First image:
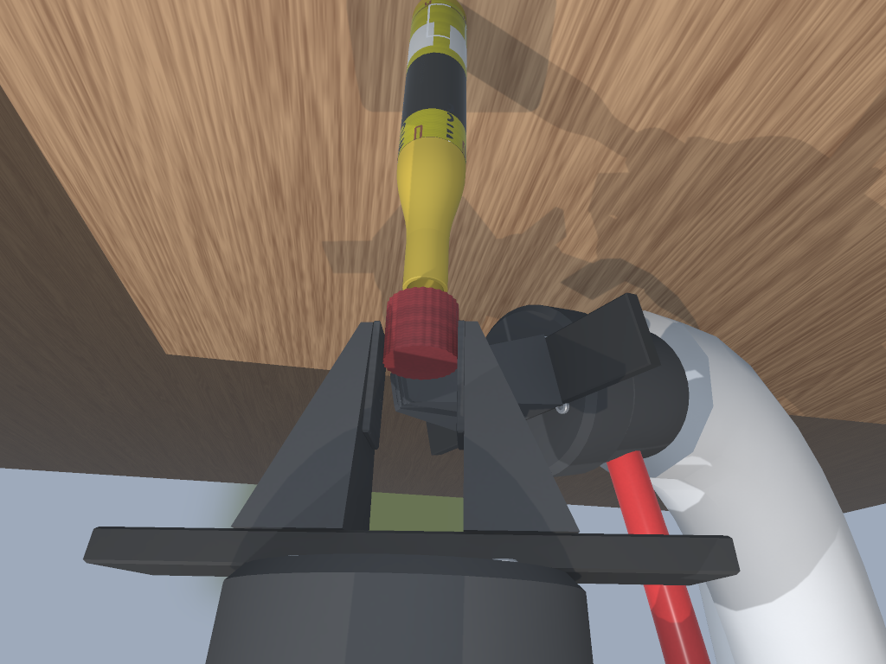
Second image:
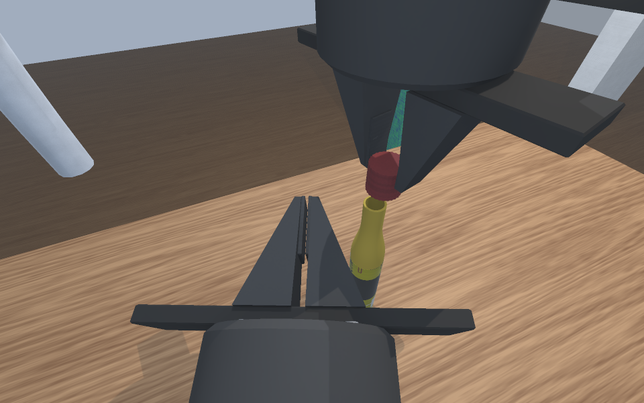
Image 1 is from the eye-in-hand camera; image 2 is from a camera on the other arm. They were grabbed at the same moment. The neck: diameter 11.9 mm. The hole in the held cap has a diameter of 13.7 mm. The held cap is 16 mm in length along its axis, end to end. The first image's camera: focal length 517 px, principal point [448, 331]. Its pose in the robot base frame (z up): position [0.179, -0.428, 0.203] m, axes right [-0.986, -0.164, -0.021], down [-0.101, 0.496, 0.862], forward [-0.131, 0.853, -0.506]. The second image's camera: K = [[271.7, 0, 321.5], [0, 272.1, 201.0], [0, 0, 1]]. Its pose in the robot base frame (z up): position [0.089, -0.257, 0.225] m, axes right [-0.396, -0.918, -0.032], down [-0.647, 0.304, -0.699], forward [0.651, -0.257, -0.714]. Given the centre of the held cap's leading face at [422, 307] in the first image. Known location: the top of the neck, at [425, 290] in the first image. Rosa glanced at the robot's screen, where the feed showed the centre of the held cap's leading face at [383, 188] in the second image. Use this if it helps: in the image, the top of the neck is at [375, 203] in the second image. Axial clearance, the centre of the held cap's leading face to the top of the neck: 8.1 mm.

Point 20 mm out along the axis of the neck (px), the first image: [421, 357]
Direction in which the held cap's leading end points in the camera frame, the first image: [0.00, -0.86, 0.50]
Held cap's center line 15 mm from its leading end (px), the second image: [388, 164]
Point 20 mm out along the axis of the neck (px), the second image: [379, 172]
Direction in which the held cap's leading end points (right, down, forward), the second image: [0.02, 0.69, 0.73]
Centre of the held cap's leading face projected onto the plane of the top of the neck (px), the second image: [381, 199]
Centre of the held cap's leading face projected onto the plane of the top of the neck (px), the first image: [424, 280]
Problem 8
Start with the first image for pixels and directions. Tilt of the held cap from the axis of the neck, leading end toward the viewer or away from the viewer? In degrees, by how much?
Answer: 0°
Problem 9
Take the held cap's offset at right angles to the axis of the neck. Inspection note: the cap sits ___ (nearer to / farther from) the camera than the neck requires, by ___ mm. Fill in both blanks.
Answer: Nearer to, 4 mm
